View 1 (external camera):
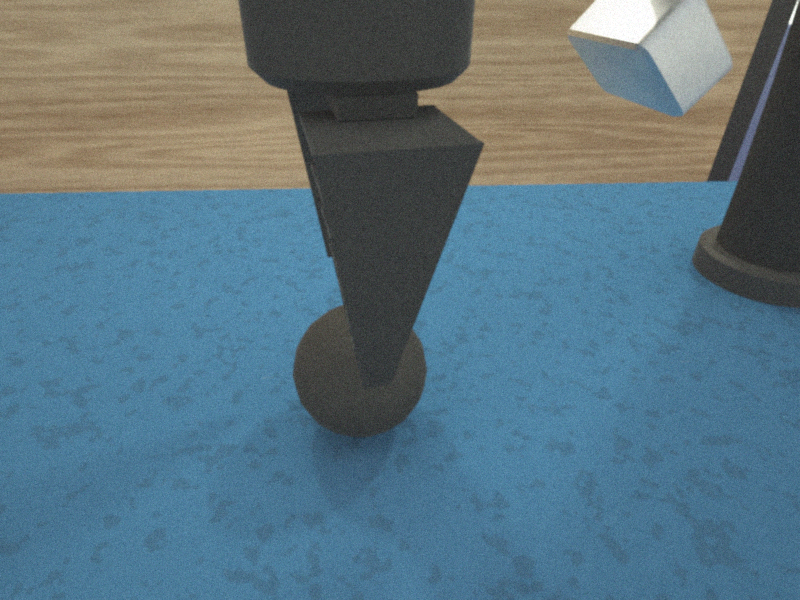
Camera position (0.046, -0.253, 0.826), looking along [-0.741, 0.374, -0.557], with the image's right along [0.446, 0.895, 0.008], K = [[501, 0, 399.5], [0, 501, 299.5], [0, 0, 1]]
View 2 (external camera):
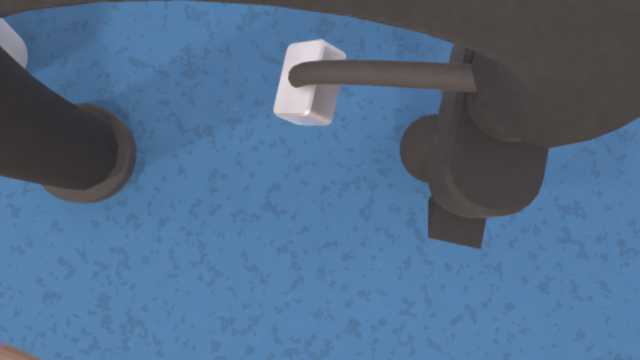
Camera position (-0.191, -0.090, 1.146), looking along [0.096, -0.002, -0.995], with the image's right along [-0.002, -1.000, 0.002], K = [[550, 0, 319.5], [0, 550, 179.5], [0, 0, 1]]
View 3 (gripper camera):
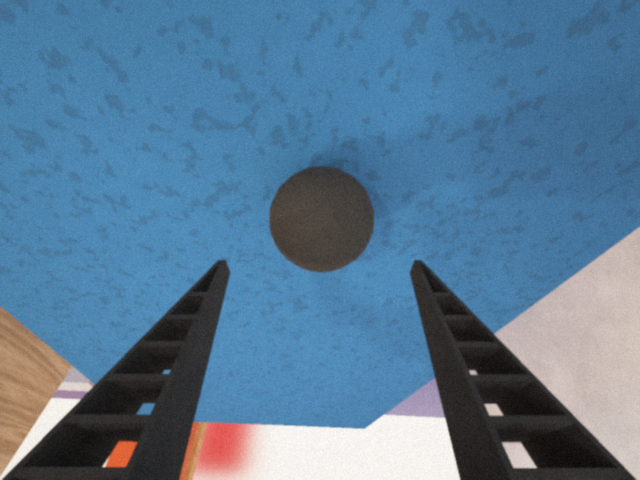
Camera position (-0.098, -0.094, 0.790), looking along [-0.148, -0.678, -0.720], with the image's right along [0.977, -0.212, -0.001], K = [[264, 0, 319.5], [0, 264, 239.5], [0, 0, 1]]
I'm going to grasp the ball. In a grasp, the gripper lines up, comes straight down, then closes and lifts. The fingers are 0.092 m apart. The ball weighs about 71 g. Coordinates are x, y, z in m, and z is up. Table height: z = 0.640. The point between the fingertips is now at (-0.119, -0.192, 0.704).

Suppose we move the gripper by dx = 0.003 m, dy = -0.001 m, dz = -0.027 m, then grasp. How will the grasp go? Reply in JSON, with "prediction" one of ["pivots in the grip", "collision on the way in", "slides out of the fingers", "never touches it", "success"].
{"prediction": "success"}

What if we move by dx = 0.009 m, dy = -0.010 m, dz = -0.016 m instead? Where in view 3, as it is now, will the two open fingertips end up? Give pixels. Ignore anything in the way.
(257, 253) and (420, 253)

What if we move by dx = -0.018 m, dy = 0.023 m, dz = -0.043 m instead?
(199, 186) and (361, 186)
